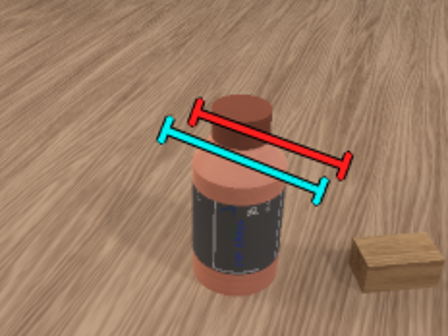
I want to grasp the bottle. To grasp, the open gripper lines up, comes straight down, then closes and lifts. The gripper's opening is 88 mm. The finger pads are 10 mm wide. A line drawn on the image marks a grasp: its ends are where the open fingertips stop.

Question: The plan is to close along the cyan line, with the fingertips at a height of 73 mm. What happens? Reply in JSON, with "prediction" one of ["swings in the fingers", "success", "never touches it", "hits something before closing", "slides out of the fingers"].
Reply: {"prediction": "success"}
